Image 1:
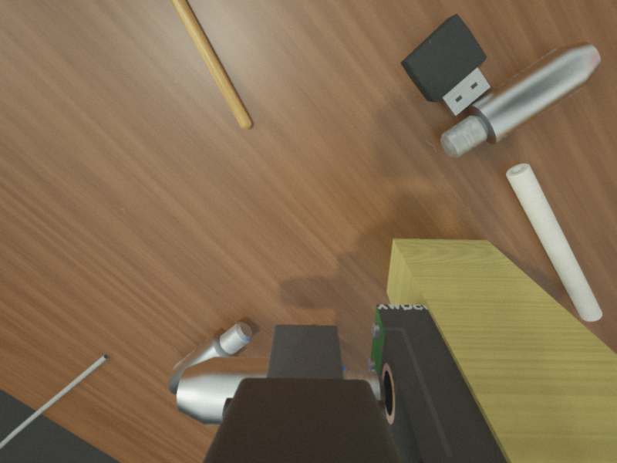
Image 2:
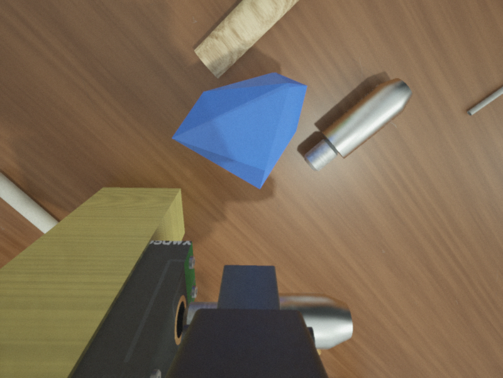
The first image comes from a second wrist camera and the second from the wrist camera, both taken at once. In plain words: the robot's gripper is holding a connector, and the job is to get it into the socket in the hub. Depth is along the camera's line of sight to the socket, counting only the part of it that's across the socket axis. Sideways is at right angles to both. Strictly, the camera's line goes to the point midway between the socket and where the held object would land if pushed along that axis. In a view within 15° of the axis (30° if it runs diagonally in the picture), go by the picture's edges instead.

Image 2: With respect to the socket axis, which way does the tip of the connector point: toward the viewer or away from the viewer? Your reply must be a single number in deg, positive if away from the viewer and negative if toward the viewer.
0
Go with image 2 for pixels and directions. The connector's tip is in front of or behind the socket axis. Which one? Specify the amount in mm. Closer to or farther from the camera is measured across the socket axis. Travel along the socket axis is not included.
0.1 mm in front
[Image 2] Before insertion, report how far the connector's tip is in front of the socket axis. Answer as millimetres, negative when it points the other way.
0.1
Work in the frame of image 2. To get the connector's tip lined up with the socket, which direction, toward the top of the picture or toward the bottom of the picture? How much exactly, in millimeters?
0.0 mm
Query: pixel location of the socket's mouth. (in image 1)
[388, 392]
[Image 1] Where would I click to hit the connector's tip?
[382, 392]
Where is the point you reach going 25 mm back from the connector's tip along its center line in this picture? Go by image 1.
[285, 391]
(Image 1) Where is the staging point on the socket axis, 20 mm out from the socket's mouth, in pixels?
[310, 391]
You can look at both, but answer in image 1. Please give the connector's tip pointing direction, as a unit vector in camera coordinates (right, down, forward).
[1.00, 0.01, -0.01]
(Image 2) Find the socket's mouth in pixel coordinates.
[180, 319]
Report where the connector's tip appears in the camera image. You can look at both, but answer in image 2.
[185, 319]
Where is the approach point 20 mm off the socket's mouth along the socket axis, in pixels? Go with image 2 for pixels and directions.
[243, 319]
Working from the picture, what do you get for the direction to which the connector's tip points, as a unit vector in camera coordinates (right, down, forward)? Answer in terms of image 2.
[-1.00, -0.01, -0.01]
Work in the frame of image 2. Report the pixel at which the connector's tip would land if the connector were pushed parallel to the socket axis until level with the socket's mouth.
[180, 319]
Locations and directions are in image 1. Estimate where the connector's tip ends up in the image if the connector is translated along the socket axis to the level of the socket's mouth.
[388, 392]
